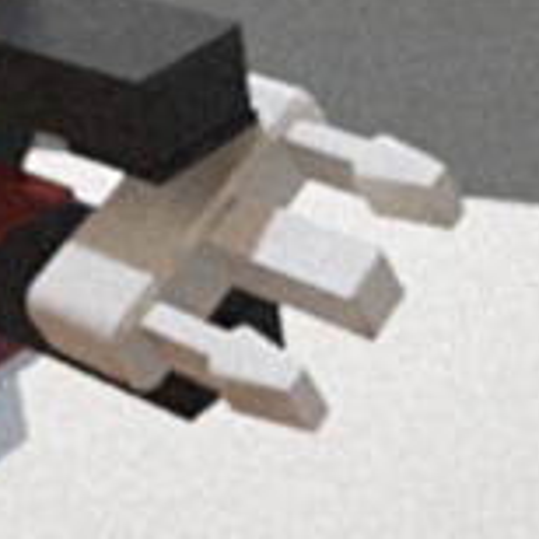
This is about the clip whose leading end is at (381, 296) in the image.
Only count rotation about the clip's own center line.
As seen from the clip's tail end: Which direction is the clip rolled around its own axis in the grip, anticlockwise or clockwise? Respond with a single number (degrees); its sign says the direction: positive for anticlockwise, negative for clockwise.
-23
